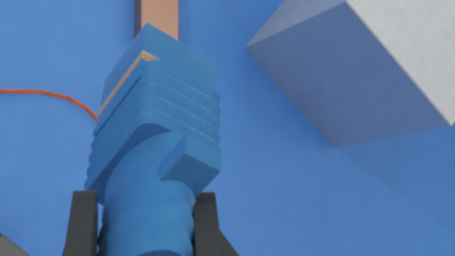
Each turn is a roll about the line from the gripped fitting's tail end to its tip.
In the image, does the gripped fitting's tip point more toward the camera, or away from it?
Away
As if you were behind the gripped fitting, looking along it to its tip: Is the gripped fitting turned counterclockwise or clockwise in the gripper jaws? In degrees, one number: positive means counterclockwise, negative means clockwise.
-31
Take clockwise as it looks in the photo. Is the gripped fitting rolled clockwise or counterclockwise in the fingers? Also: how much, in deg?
Clockwise, 31°
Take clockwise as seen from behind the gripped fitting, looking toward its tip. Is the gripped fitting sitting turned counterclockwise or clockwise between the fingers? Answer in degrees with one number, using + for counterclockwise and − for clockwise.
-31
